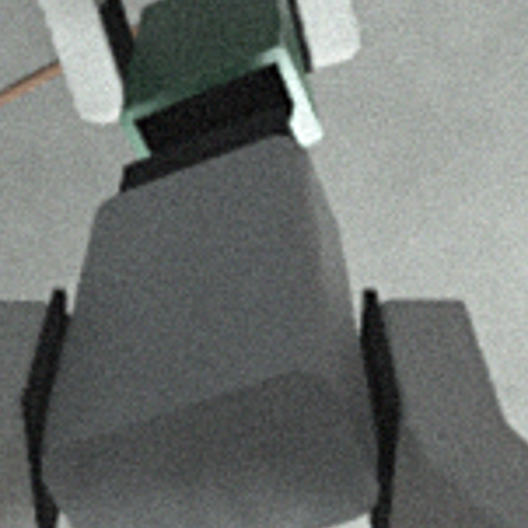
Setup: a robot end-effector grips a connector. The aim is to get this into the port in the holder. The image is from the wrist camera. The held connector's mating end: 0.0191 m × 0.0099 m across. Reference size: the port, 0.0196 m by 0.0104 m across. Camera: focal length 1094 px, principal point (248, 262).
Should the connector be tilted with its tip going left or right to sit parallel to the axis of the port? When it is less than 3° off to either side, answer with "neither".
neither
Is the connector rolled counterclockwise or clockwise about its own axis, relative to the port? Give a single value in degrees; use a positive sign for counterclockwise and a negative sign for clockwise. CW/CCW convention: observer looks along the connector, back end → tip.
-1
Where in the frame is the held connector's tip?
(219, 172)
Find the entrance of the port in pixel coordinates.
(220, 126)
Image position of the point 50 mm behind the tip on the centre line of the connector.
(211, 462)
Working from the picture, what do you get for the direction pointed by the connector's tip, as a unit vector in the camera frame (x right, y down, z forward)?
[-0.01, -0.50, 0.87]
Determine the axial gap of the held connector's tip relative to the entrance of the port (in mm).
15.5 mm
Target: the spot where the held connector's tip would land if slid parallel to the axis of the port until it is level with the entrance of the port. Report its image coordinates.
(219, 120)
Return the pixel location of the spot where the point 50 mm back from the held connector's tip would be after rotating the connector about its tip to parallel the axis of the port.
(220, 458)
